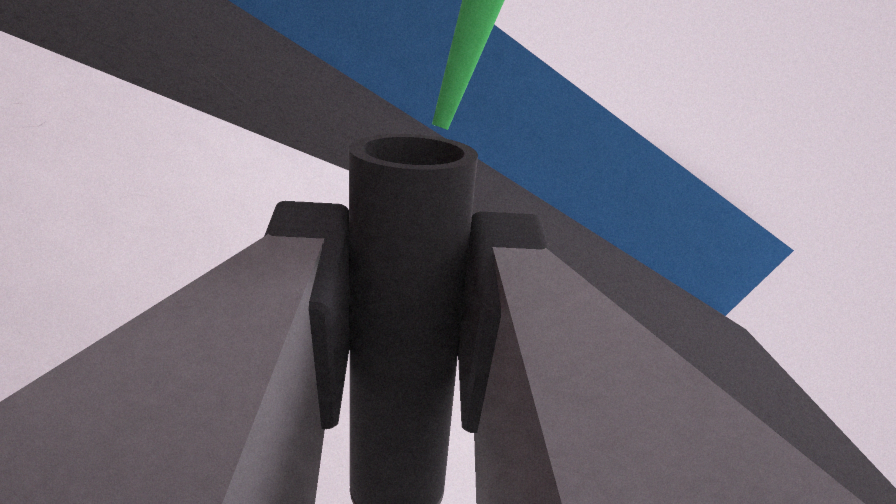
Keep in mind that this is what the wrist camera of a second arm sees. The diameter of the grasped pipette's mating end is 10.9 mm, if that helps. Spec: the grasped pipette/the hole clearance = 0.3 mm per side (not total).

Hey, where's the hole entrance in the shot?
x=413, y=149
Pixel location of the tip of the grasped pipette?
x=439, y=127
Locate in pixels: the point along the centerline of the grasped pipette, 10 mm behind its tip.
x=466, y=49
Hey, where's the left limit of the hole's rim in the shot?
x=362, y=146
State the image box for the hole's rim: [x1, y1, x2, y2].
[362, 137, 464, 165]
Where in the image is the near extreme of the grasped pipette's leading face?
x=440, y=127
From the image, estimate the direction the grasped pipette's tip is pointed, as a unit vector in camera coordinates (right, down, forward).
[-0.33, 0.92, 0.20]
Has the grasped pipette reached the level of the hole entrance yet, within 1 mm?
yes
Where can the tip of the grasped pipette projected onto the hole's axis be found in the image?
x=414, y=145
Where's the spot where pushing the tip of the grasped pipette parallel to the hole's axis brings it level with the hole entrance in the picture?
x=439, y=131
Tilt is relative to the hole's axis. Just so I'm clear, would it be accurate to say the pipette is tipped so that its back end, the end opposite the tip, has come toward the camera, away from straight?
No
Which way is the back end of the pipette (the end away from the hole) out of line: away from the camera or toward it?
Away from the camera
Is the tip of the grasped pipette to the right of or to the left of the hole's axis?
right
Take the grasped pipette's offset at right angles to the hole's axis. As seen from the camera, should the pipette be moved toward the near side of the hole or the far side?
near
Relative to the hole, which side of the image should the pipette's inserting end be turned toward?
Right
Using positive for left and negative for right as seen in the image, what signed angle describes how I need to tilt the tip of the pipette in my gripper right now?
-15°
